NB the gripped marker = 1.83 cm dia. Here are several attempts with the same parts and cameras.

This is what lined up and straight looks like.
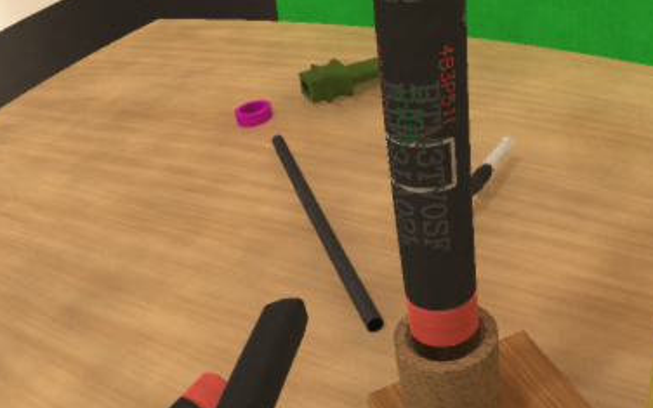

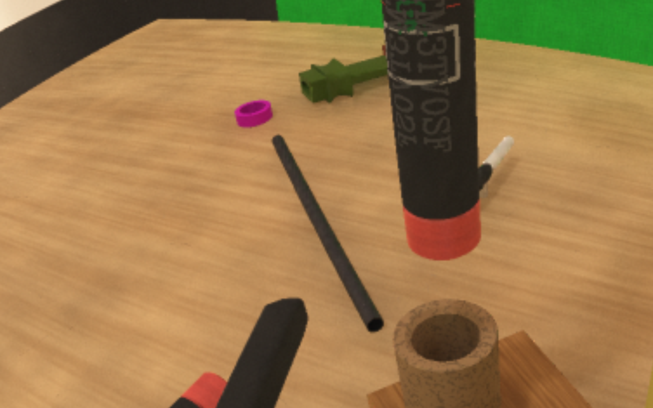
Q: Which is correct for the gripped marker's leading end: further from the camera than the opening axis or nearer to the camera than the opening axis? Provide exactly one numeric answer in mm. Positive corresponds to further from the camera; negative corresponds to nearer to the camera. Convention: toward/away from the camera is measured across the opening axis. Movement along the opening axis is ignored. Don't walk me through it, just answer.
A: 4
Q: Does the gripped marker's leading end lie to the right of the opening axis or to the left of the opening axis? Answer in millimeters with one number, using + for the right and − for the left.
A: 2
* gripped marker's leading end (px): (444, 239)
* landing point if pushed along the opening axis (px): (451, 322)

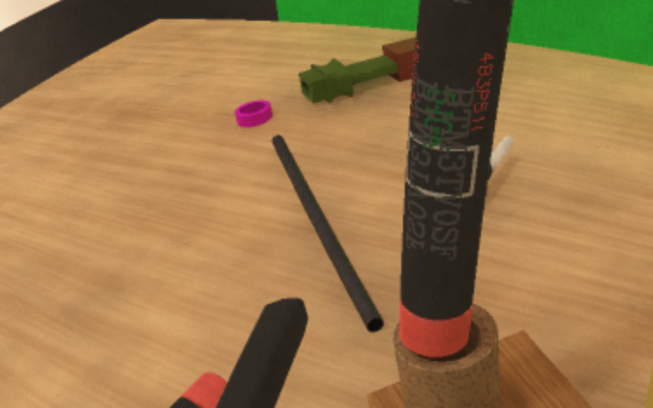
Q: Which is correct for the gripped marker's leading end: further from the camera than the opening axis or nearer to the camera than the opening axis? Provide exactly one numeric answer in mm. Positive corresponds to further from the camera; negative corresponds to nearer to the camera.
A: -4
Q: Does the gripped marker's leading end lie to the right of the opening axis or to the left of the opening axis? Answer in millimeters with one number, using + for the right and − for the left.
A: -3
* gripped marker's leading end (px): (433, 335)
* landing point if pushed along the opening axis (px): (434, 343)
